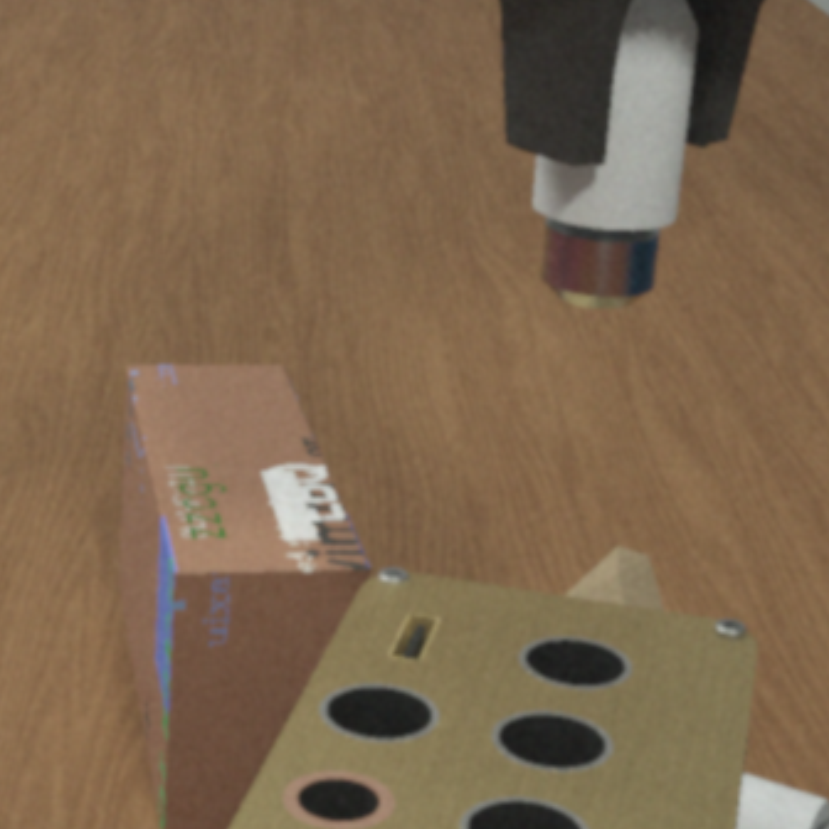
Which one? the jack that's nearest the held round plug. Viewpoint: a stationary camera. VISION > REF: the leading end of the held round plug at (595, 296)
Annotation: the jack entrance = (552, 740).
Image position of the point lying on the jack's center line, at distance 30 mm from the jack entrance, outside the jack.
(568, 580)
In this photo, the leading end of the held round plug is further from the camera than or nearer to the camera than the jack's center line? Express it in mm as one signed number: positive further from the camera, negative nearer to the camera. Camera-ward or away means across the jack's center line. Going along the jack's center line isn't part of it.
-4.0
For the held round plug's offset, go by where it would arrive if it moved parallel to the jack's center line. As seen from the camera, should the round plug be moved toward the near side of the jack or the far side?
far
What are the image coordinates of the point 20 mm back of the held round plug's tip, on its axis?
(608, 172)
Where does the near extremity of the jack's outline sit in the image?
(549, 767)
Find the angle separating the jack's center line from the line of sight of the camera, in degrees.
61
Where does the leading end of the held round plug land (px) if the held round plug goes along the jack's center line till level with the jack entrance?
(548, 752)
